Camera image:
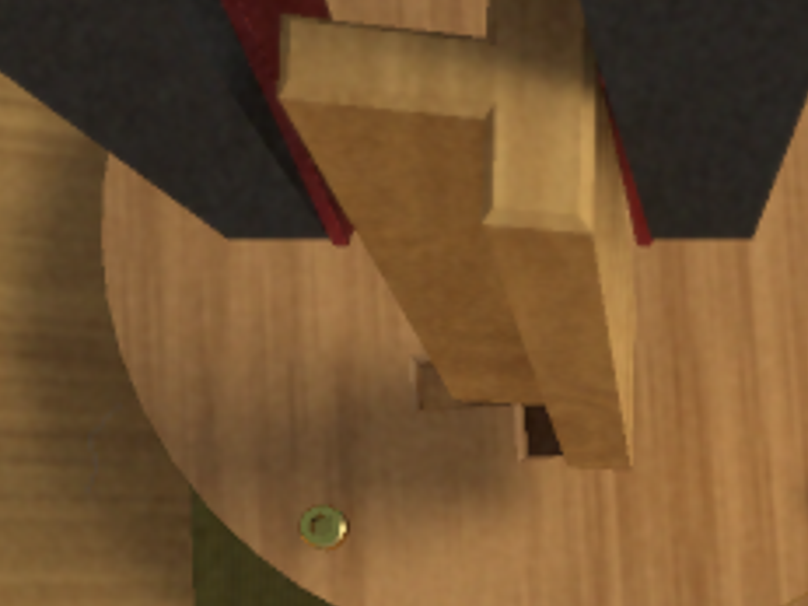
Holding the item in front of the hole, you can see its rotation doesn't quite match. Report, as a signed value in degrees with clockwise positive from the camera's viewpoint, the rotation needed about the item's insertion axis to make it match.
-5 degrees
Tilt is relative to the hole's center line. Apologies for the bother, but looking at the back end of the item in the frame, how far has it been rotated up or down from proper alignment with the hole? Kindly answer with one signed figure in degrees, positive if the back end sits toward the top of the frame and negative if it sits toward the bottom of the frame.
-2°
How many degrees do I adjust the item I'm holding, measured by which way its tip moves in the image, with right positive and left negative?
7°
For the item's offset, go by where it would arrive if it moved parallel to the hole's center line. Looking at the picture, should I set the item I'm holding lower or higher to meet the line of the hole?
higher
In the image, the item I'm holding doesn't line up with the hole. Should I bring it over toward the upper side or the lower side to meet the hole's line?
upper
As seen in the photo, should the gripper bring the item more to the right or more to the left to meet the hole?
It should bring it more to the left.
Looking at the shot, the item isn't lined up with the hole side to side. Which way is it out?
Right
